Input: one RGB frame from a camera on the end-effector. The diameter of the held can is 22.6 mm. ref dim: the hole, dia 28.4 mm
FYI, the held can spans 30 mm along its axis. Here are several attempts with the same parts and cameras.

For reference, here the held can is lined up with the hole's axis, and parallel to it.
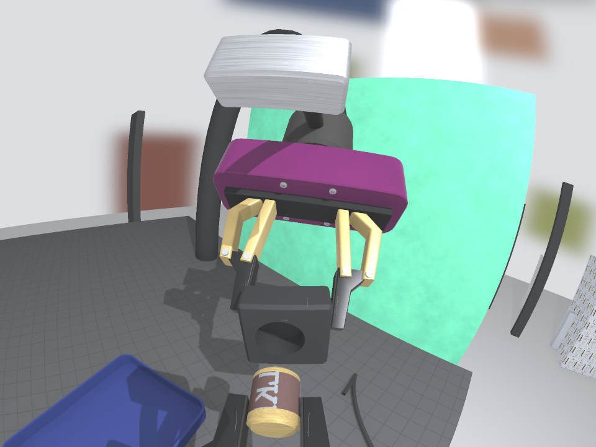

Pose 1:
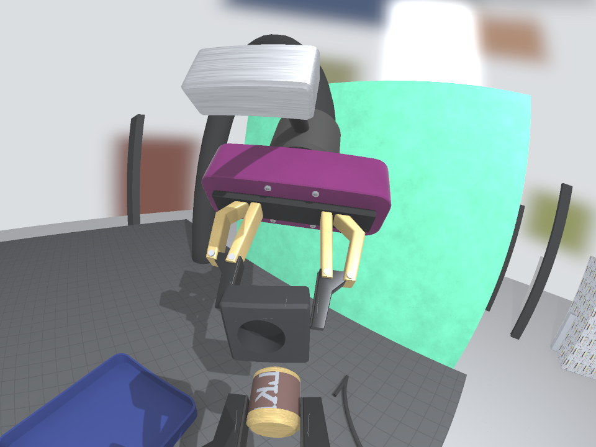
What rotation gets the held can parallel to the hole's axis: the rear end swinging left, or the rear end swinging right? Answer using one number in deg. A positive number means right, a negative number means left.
0
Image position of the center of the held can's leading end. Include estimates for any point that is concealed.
(277, 377)
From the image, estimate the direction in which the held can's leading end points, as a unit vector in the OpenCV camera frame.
[0.00, -0.35, 0.94]
